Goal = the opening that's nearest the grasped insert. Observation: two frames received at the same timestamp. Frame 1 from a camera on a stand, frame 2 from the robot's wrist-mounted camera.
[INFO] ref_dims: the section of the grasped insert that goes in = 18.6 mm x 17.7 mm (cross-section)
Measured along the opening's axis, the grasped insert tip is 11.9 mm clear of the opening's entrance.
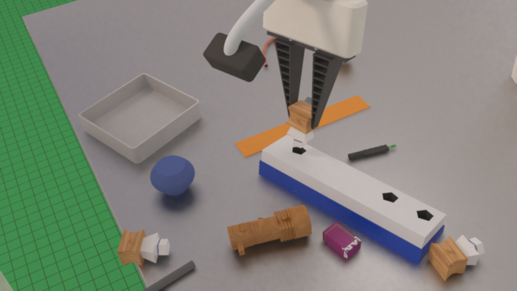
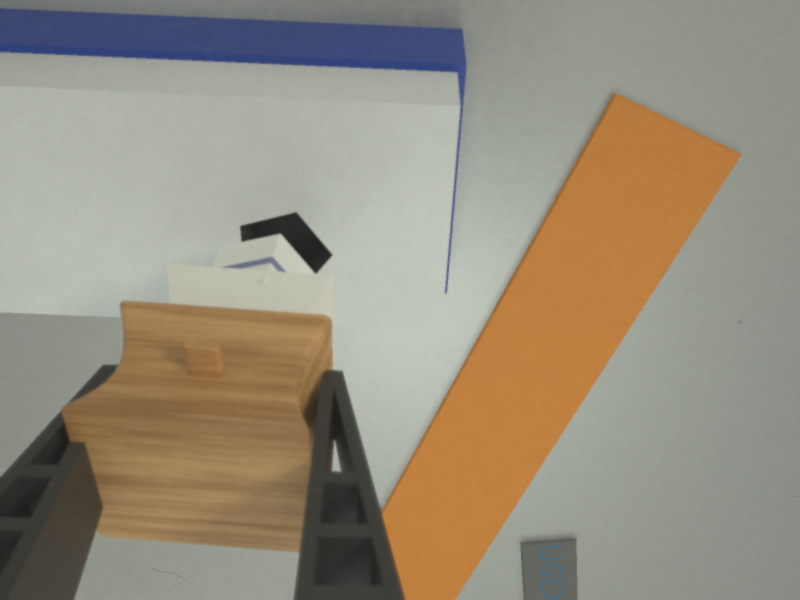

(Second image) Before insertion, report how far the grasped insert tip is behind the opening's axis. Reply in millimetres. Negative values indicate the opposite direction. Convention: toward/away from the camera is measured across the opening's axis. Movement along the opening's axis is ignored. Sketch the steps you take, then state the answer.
The second image: leading end at [267, 273], opening at [282, 252]
The first image: leading end at [298, 143], opening at [298, 150]
Let g be the gap along the axis, d the offset away from the second image's camera, and s the offset to the right in the second image
s ≈ -1.8 mm
In the second image it looks 4.4 mm out along the axis: 0.56 g + 0.83 d + 0.01 s = 4.4
In the first image it looks 8.0 mm out along the axis: 0.83 g + 0.37 d + 0.42 s = 8.0
Solving: g = 11.7 mm, d = -2.6 mm
=> -2.6
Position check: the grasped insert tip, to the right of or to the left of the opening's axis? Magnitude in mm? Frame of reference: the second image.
1.8 mm left
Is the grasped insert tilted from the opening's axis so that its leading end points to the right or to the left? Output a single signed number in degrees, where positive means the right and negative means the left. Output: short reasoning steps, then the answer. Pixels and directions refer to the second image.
Leading end at [267, 273]
30 mm back along its center line: [229, 384]
If it were straight, that would be at [238, 381]
The difference has a component of 8.1 px to the left
At about 6.53 px/mm, that's 8.1 / 6.53 = 1.2 mm
Its rear end leans asin(1.2 / 30) = 2° that way, so its leading end points to the right
=> 2
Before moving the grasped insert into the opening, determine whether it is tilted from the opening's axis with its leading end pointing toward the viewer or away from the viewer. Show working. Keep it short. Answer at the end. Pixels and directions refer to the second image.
If it were straight, the grasped insert would be seen about 35° from end-on
It's seen about 37° from end-on
Its rear end leans 37 - 35 = 2° away from the viewer, so its leading end points toward the viewer
=> toward
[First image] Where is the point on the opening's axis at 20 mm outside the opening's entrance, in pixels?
[300, 136]
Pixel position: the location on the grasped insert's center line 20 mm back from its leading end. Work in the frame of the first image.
[301, 130]
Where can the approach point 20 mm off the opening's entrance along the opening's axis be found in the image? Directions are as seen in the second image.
[267, 313]
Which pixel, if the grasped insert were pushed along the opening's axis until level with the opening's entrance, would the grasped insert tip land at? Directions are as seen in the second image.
[276, 239]
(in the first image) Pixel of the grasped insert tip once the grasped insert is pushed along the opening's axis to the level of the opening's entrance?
[298, 151]
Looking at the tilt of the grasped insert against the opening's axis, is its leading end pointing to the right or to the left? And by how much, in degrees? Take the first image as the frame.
3° left
